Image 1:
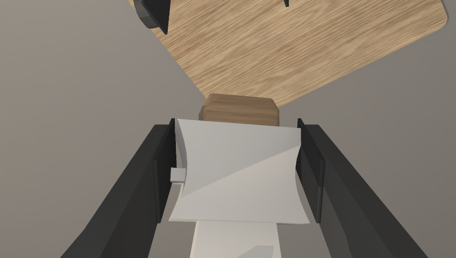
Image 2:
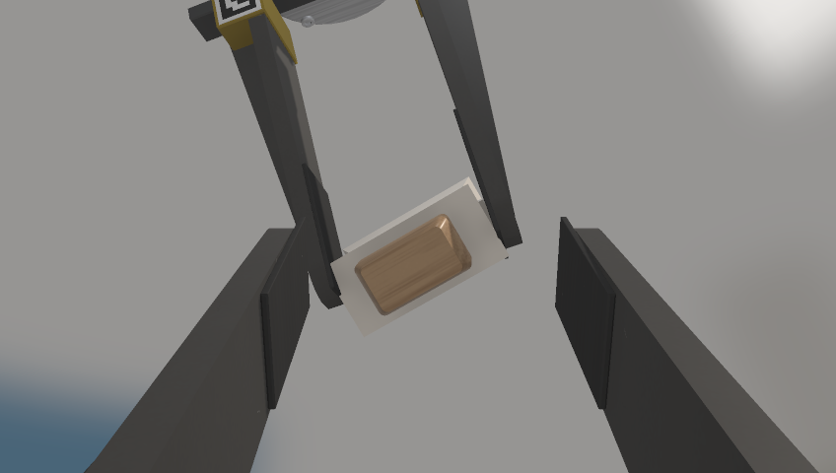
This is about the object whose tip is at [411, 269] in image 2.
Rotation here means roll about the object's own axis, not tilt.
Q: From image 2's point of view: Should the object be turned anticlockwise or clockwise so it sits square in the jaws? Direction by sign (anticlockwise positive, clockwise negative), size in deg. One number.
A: -11
